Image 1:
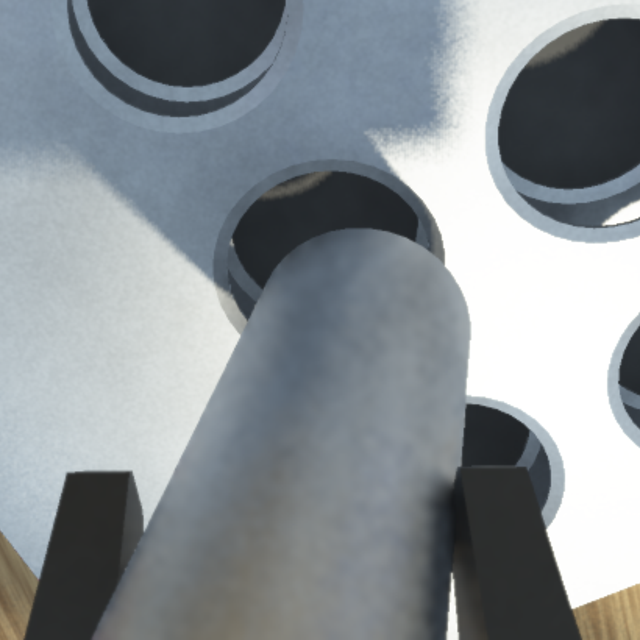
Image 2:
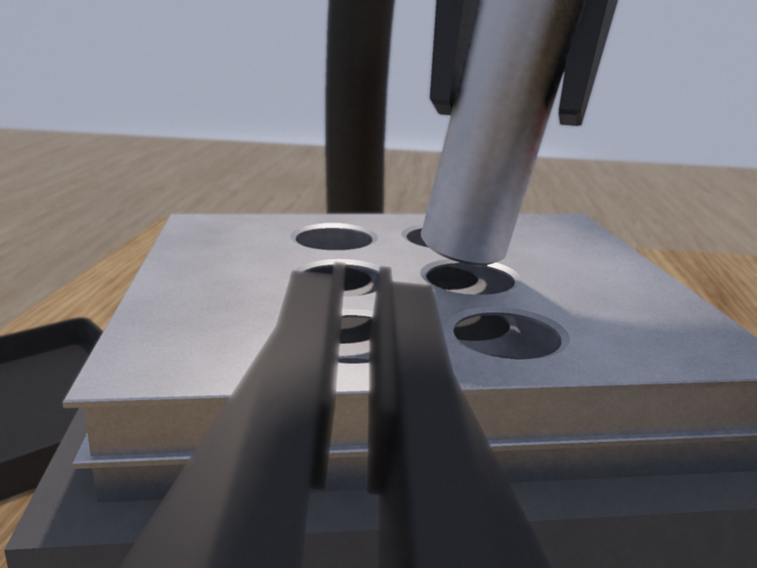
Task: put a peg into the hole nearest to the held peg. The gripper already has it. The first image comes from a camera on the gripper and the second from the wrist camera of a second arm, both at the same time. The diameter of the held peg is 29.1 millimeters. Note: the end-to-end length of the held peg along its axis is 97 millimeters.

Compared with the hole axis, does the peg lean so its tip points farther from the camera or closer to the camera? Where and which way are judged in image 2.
Farther

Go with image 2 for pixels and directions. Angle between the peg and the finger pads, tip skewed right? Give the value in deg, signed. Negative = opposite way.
-11

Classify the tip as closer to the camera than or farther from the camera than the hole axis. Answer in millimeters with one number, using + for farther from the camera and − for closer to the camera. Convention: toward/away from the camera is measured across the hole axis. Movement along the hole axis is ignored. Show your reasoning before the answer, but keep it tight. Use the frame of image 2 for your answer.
Image 2: tip at (462, 247), hole at (470, 275)
Image 1: tip at (364, 321), hole at (328, 269)
Let g be the gap along the axis, d the offset away from image 2's camera, and s the offset to the right in image 2
s ≈ -3.5 mm
In image 2 it looks 8.8 mm out along the axis: 0.94 g + 0.35 d = 8.8
In image 1 it looks 7.7 mm out along the axis: 0.41 g + 0.9 d + 0.12 s = 7.7
Solving: g = 7.2 mm, d = 5.7 mm
Answer: 5.7

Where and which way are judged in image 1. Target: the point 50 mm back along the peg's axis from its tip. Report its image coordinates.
(304, 536)

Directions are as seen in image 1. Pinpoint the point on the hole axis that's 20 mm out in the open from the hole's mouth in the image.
(335, 333)

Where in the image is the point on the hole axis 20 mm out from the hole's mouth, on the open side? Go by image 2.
(475, 216)

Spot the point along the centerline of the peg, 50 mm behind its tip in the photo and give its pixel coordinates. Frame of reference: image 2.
(504, 99)

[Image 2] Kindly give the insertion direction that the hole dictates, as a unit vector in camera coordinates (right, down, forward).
[-0.03, 0.93, 0.37]

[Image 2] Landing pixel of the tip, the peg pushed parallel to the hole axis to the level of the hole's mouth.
(460, 268)

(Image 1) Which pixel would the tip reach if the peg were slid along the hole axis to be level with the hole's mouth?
(360, 298)

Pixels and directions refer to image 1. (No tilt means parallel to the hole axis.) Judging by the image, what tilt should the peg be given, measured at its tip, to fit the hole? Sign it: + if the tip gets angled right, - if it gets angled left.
-11°

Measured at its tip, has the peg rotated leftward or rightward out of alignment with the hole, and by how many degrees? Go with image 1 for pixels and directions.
Rightward, 11°
